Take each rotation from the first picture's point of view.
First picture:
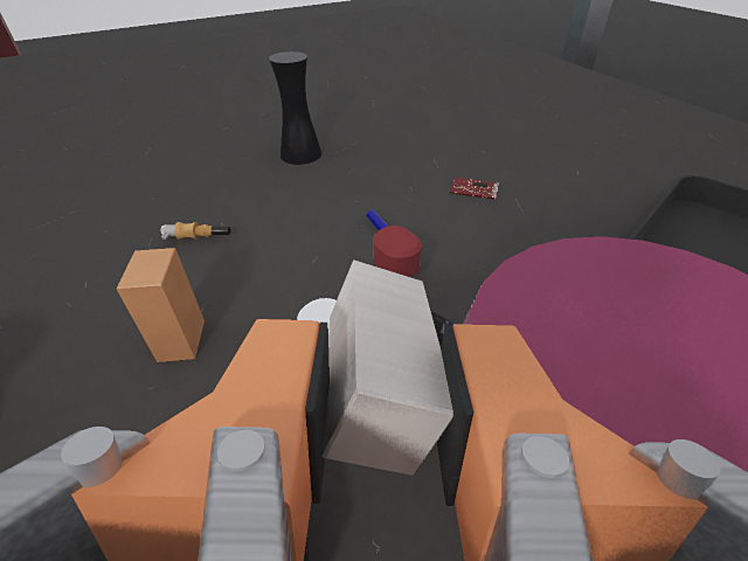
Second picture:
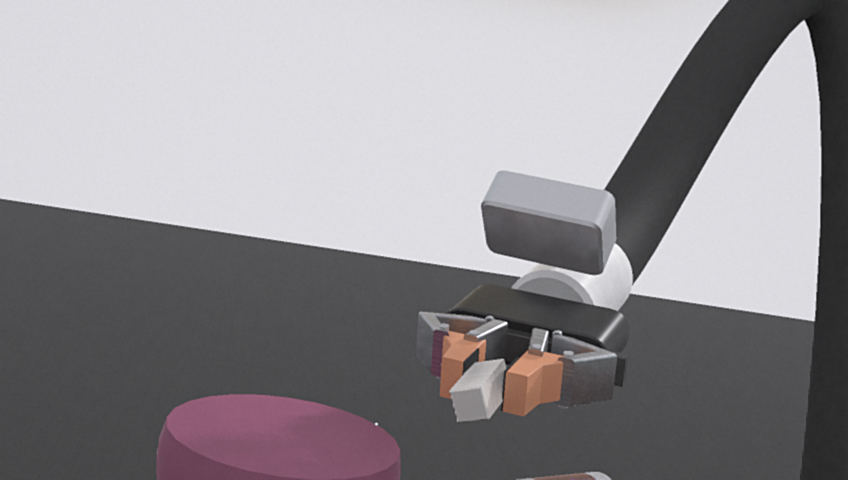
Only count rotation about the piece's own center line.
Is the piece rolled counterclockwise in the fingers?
No

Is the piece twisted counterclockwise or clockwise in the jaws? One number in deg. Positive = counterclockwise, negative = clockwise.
-19
